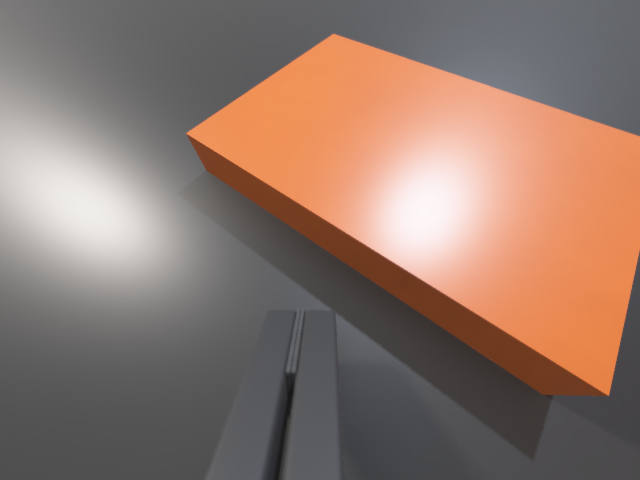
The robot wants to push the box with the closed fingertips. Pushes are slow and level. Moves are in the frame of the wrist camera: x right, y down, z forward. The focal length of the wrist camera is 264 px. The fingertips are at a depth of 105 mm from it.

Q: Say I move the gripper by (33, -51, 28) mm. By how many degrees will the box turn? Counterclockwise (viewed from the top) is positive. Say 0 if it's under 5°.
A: 0
